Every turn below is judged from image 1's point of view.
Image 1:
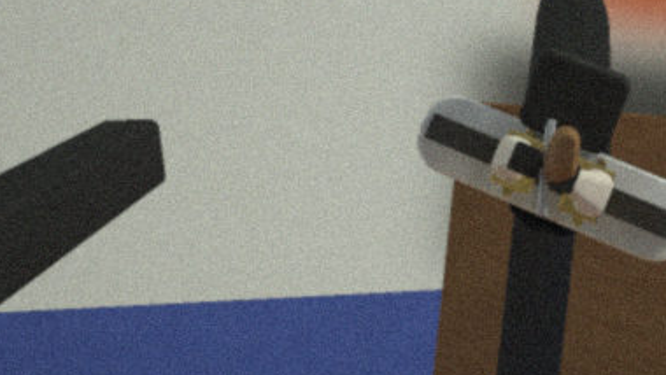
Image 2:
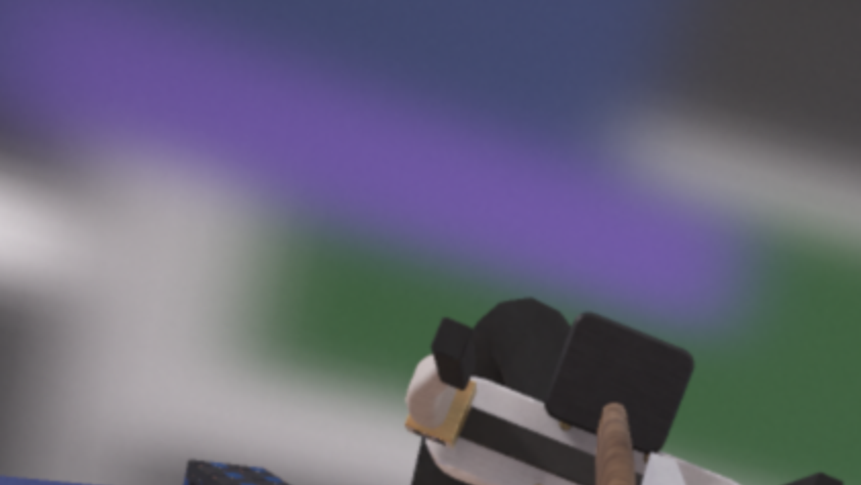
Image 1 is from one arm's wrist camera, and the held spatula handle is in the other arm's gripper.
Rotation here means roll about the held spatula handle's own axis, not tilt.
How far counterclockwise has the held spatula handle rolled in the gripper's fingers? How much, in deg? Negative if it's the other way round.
17
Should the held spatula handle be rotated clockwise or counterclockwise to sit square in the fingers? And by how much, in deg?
clockwise, 17 degrees
